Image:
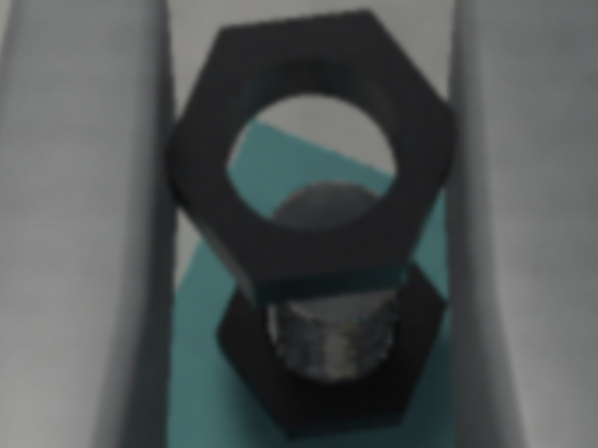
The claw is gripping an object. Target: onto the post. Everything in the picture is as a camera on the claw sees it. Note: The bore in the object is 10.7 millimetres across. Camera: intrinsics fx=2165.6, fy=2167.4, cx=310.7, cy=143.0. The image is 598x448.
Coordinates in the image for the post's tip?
(335, 249)

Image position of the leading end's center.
(311, 176)

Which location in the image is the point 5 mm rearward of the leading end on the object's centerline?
(311, 157)

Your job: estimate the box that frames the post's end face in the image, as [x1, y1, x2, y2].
[263, 179, 408, 320]

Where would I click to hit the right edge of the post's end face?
(408, 249)

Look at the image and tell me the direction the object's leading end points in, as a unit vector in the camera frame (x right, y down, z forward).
[0.00, 0.25, 0.97]

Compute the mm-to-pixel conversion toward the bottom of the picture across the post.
14.8

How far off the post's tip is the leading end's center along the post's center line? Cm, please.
Hard to tell when looking along the axis: probably 0.1 to 1.7 cm. A look from the side would settle it.

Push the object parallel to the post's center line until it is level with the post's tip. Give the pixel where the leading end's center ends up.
(311, 197)

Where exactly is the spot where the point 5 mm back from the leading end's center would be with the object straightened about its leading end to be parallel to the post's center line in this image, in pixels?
(311, 157)

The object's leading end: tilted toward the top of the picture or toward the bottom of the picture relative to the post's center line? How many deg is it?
0.0°

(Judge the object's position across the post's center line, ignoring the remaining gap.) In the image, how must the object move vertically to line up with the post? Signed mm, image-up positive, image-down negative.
-4 mm

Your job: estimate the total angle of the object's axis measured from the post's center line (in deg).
0.0°
